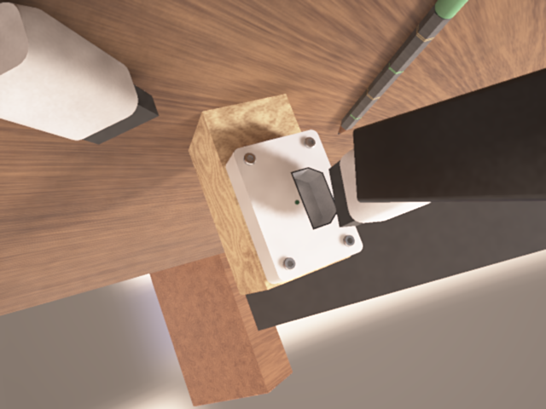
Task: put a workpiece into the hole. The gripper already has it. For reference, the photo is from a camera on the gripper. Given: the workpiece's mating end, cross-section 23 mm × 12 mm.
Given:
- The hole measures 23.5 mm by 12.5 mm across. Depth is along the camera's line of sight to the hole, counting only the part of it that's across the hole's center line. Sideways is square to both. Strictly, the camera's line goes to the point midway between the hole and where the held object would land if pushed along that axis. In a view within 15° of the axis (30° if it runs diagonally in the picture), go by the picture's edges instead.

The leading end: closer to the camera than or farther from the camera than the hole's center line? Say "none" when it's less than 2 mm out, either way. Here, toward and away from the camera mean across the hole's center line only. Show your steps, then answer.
Leading end at [347, 197], hole at [316, 196]
Gap along the axis ≈ 11.7 mm
Pushed straight in, it lands at [333, 204]
Its miss has a component of 10.5 px farther from the camera
Scale that way ≈ 2.16 px/mm
Offset = 10.5 / 2.16 = 4.9 mm
=> farther
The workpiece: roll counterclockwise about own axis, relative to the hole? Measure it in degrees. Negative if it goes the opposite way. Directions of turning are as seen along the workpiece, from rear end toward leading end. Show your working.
Across its leading end, its midline runs from [341, 168] to [353, 226]
Matched to the hole, that would run from [336, 169] to [358, 225]
So it's rolled about 13° clockwise
=> -13
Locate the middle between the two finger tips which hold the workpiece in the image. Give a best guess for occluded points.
[408, 163]
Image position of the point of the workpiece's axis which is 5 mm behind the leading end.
[353, 193]
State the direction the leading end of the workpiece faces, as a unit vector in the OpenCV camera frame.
[-0.30, 0.25, 0.92]
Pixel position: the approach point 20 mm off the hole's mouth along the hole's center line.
[338, 181]
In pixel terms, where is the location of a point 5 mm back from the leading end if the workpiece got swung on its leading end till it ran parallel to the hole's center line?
[353, 193]
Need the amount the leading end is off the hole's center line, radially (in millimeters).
8.2 mm
